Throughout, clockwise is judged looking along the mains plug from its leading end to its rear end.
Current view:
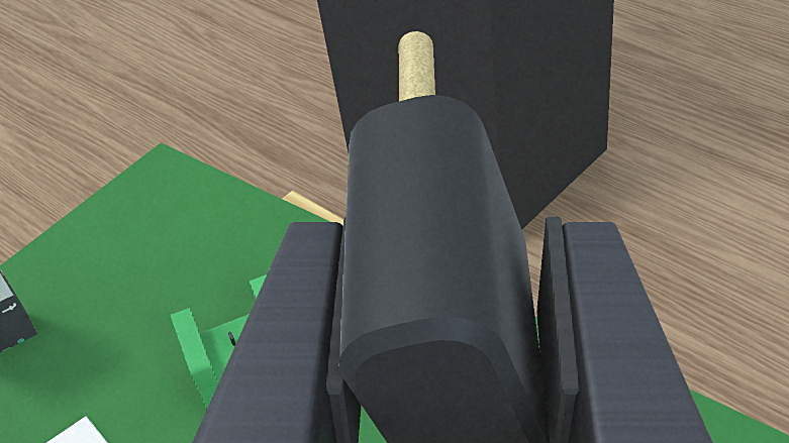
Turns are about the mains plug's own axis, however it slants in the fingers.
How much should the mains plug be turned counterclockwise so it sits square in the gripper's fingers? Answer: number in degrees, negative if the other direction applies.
17
